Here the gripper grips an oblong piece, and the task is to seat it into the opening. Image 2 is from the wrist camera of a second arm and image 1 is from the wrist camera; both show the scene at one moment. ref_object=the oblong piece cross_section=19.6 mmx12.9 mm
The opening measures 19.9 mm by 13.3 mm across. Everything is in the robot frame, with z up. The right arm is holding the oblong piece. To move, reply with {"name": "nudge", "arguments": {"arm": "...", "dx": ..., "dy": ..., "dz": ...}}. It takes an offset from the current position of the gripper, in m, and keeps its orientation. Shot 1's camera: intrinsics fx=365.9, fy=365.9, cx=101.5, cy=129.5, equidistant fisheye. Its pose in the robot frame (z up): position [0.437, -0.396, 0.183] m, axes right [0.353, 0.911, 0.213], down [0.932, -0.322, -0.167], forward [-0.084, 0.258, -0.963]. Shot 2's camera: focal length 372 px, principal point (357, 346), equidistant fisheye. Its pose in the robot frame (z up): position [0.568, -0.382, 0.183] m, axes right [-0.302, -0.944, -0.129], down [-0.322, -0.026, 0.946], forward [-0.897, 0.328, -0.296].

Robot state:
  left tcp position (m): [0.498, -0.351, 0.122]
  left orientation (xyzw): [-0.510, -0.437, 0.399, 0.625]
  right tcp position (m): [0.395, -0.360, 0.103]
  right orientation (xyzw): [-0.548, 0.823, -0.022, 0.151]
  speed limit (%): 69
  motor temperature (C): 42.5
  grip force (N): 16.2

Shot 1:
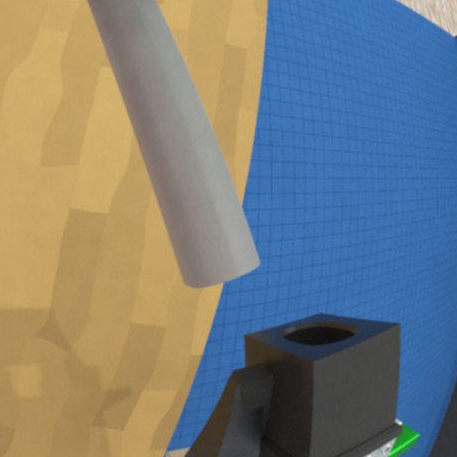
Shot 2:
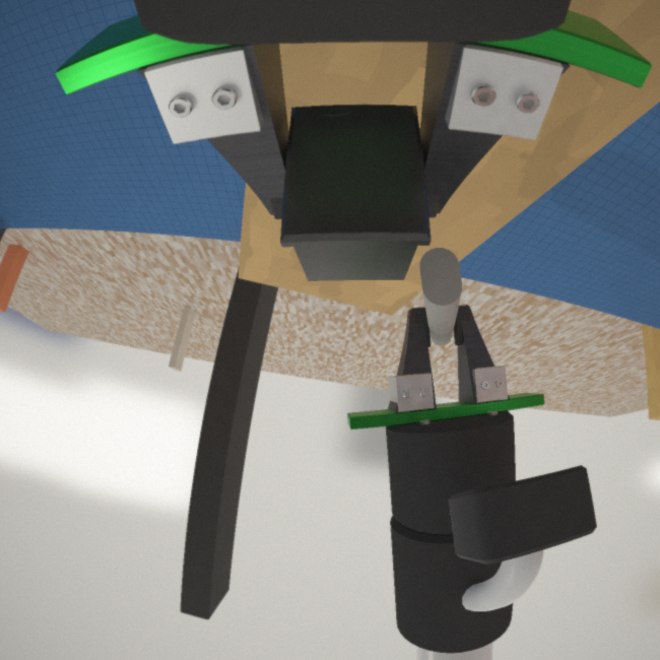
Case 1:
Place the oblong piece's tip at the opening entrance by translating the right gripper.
{"name": "nudge", "arguments": {"arm": "right", "dx": 0.028, "dy": 0.020, "dz": -0.001}}

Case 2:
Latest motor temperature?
42.5 C
